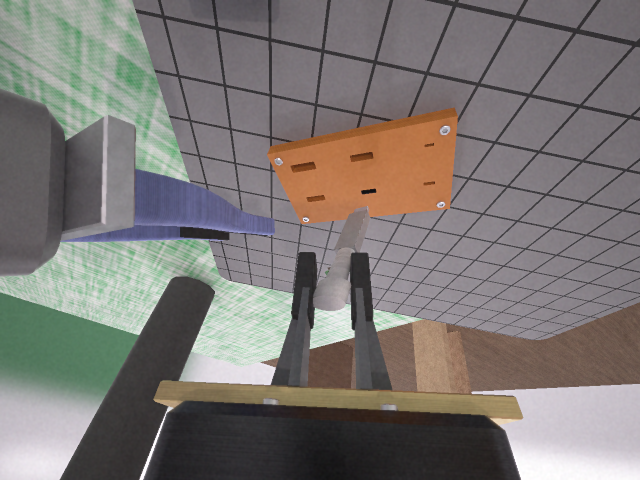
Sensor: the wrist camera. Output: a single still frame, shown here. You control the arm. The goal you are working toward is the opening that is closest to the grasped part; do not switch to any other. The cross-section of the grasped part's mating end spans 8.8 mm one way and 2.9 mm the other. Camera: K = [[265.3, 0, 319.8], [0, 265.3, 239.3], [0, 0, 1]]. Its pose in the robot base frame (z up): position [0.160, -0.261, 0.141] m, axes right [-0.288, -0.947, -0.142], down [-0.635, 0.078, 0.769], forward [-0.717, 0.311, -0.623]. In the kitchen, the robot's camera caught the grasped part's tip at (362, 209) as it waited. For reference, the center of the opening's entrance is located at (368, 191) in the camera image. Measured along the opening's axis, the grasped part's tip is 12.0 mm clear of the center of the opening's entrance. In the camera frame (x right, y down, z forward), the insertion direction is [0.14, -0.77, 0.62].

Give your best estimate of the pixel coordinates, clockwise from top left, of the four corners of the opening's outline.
(361, 190), (375, 188), (376, 192), (361, 194)

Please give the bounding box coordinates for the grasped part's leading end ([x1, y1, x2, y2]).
[355, 205, 369, 212]

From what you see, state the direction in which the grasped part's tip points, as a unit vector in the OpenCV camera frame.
[0.31, -0.61, 0.73]

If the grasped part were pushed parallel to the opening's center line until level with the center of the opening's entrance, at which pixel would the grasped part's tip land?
(362, 196)

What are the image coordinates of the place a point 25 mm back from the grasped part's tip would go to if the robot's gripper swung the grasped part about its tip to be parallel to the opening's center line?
(360, 240)

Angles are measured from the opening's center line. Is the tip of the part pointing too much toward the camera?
No

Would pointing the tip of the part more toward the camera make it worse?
No

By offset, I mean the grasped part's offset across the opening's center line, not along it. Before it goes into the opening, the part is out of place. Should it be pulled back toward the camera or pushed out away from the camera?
Pulled back

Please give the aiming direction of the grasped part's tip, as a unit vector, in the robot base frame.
[-0.23, -0.11, -0.97]

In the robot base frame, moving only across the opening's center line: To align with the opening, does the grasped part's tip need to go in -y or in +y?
-y

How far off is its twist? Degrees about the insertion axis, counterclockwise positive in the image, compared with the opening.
+12

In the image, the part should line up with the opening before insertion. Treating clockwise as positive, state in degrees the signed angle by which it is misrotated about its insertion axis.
-12°

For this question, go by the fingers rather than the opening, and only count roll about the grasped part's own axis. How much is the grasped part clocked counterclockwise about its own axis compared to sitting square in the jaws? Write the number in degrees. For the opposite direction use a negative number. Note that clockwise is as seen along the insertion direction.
24

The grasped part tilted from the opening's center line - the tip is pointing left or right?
Right

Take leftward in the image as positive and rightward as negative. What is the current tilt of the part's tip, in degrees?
-9°

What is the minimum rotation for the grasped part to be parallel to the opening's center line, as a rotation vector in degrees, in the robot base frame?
[6, -13, 0]
